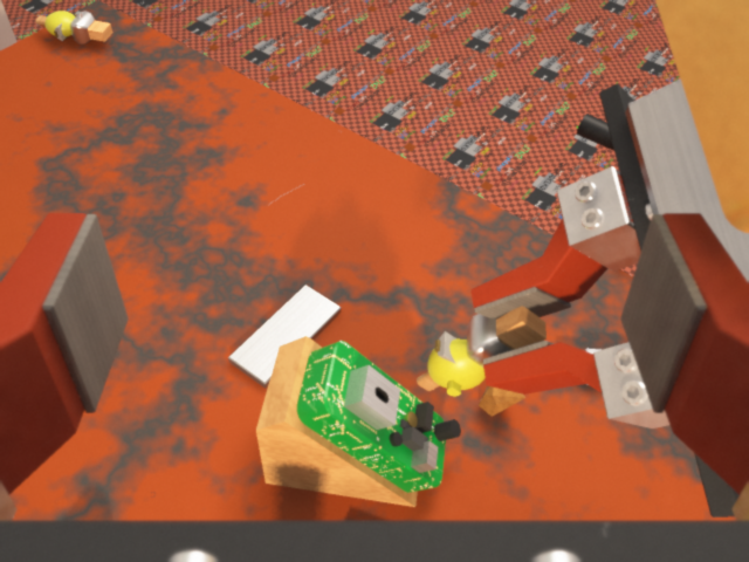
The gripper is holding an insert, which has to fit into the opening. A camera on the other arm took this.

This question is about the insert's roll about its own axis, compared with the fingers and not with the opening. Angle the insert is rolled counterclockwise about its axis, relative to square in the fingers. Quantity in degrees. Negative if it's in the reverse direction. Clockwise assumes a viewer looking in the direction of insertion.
-22.8
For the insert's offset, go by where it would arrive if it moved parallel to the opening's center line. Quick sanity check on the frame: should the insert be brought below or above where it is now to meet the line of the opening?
Above
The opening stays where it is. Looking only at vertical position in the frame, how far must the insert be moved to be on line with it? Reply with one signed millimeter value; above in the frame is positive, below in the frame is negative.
+0.6 mm
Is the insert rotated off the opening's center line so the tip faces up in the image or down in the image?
Down
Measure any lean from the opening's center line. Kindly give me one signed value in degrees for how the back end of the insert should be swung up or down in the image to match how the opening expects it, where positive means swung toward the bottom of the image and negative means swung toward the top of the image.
+9.9°
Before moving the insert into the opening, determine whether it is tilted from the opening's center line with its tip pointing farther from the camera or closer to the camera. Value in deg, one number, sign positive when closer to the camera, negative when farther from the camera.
-5.6
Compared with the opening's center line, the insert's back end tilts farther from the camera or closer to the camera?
Closer
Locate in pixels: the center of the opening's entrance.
(381, 395)
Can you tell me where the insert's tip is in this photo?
(423, 384)
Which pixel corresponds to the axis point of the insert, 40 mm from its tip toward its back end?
(514, 332)
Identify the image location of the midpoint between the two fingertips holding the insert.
(498, 342)
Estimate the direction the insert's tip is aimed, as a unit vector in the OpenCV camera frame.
[-0.64, 0.47, 0.61]
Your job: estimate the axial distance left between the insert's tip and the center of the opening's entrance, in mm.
19.1 mm
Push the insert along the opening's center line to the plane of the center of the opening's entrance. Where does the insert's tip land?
(380, 397)
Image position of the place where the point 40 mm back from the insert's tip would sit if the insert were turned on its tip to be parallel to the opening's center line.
(529, 352)
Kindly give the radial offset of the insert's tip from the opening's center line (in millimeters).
1.6 mm
